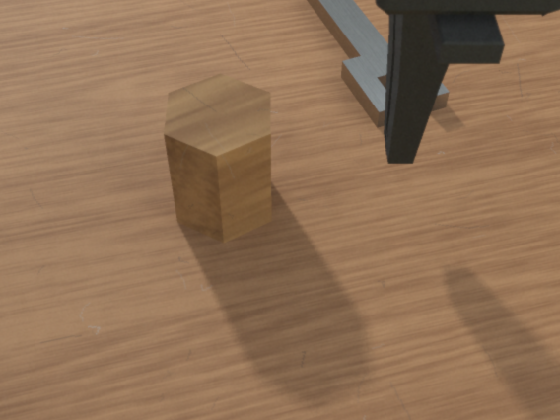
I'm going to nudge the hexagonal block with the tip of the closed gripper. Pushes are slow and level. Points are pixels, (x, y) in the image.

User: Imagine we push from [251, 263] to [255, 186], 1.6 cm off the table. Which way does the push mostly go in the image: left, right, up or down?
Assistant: up

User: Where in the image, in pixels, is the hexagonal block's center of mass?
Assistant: [222, 159]

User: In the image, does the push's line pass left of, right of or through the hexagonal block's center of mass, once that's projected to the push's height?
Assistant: Right of it

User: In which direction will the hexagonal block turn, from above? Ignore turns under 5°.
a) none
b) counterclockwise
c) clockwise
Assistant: b
